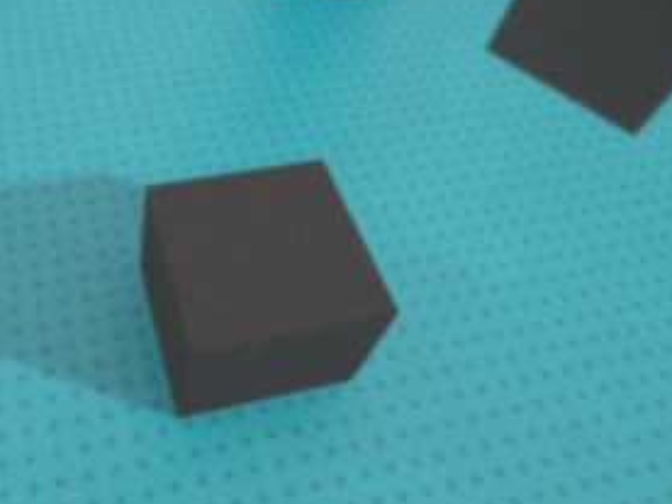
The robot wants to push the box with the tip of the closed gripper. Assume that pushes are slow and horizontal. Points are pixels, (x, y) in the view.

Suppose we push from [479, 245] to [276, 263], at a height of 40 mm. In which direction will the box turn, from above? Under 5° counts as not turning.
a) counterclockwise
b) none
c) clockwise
b
